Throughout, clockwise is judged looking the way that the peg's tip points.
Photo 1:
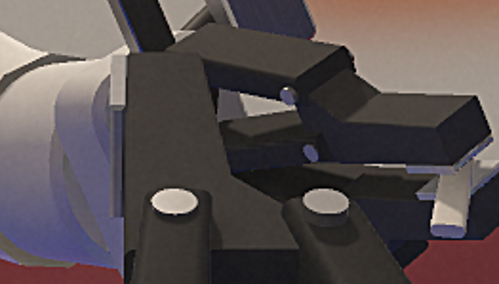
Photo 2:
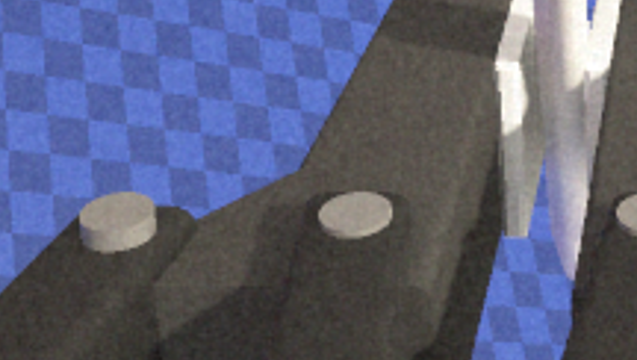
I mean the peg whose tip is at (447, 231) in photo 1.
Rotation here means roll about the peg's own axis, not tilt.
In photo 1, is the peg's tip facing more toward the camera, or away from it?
Toward

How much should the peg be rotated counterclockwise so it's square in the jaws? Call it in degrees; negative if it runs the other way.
-21.6

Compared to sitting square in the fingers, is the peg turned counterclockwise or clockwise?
Counterclockwise
